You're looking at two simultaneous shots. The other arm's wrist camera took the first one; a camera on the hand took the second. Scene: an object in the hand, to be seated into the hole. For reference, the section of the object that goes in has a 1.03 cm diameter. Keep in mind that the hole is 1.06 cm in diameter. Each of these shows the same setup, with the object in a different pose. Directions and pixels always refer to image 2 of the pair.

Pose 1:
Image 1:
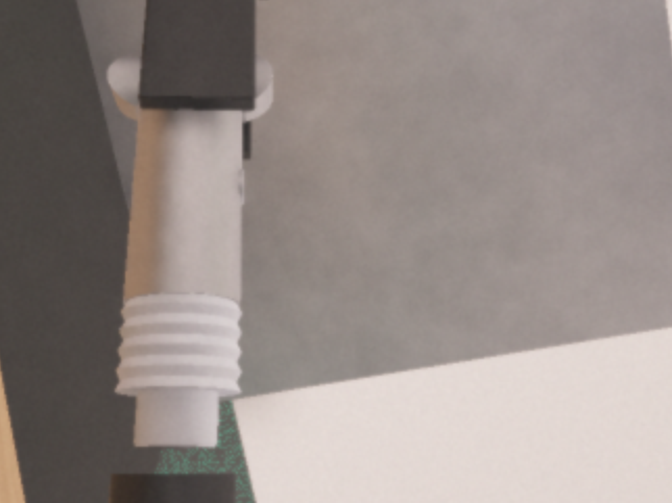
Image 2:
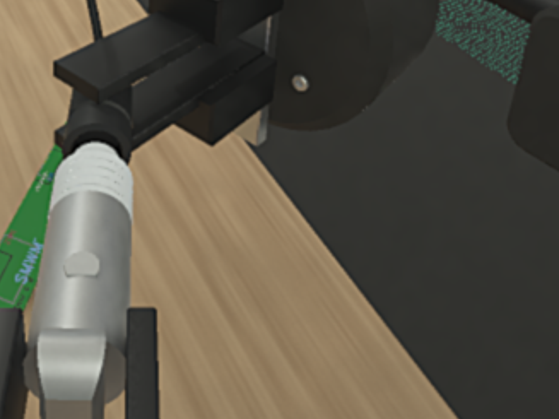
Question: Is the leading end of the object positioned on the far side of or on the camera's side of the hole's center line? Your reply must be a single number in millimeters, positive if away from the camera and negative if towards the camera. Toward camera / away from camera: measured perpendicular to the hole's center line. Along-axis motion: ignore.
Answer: 0.0

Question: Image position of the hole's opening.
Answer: [96, 152]

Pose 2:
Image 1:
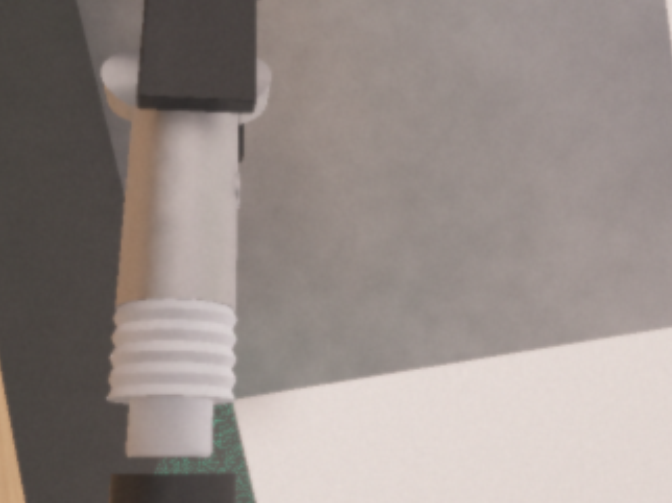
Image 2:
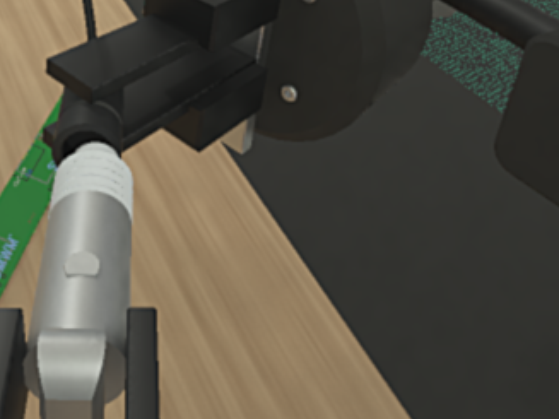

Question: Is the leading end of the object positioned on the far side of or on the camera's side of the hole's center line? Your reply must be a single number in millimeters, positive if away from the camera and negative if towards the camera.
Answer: 0.5

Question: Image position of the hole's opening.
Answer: [86, 153]

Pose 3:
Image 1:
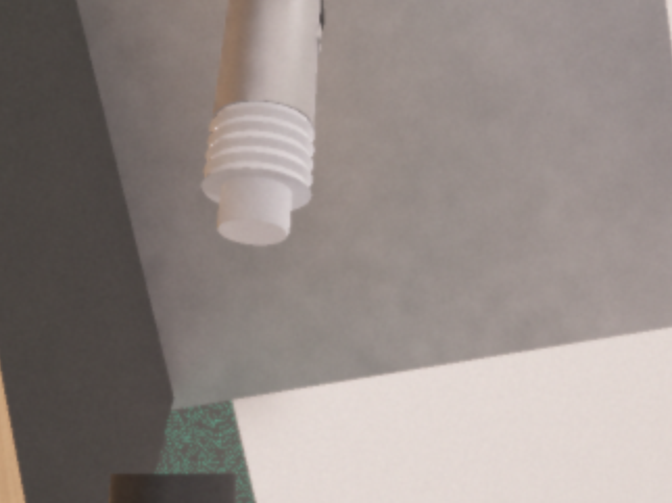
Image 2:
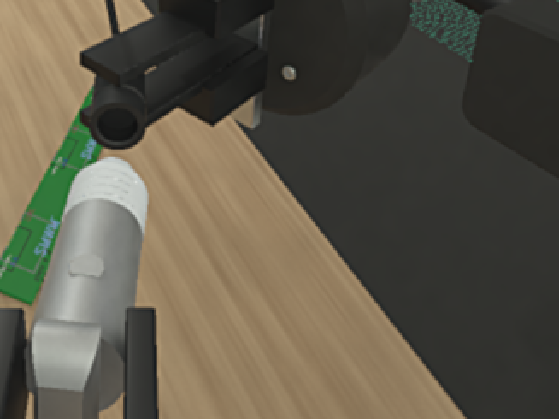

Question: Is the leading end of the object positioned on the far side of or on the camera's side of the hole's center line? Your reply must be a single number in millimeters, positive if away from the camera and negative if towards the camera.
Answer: -9.4

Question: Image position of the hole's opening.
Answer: [117, 126]

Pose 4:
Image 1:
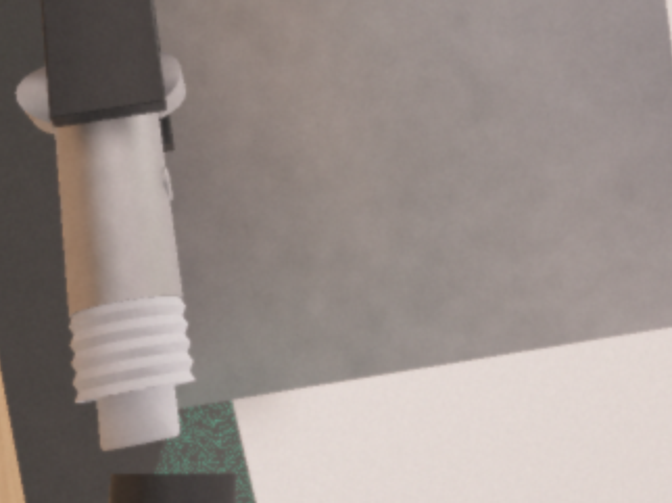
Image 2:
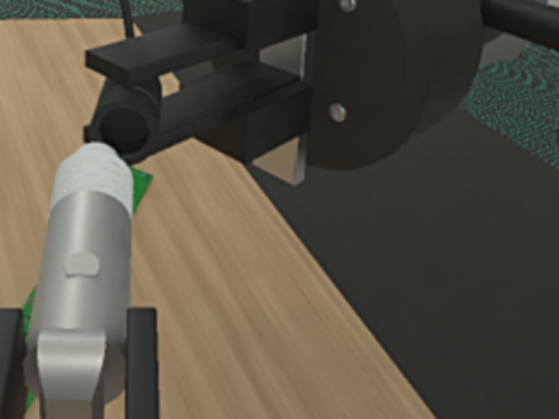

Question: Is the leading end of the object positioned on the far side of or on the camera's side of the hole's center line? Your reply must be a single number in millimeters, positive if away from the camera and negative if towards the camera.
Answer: 6.0

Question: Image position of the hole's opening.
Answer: [123, 133]

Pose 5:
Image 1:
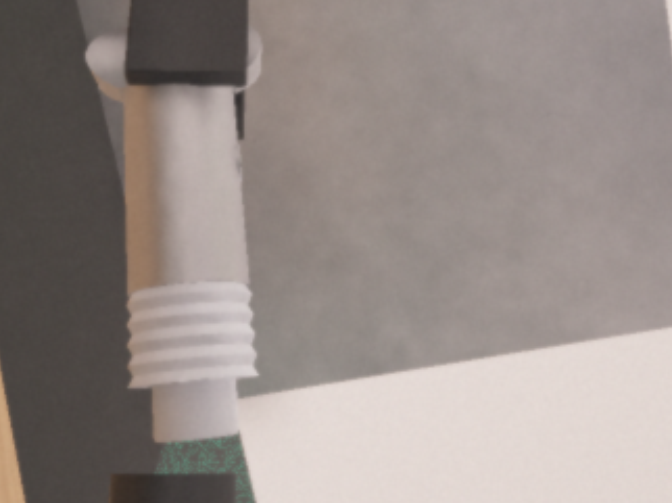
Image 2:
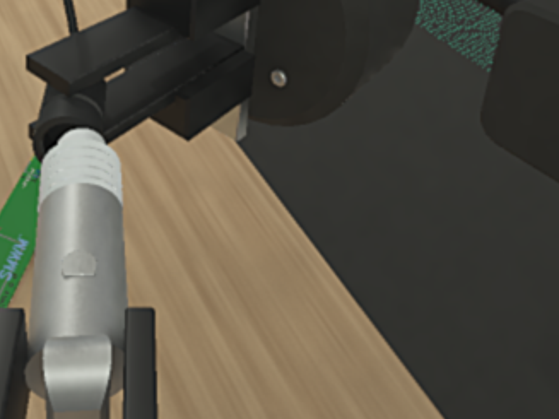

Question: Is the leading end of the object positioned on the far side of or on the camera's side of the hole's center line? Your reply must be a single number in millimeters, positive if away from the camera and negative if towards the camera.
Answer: -3.3

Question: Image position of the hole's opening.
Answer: [66, 145]

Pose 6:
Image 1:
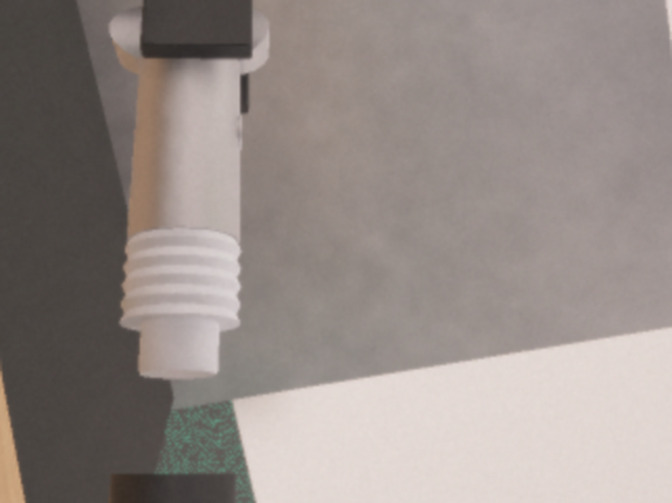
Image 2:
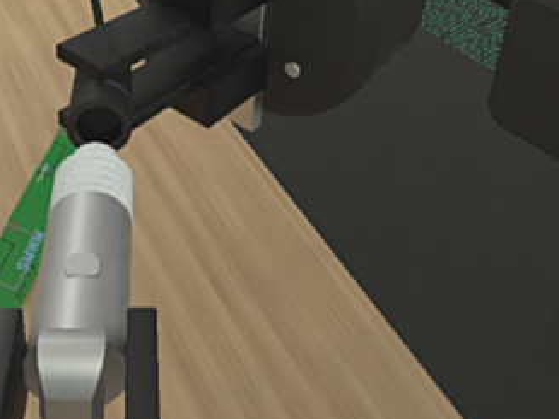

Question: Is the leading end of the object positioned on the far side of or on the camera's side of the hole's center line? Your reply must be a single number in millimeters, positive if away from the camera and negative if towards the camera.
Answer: 0.1

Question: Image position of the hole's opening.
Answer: [98, 128]
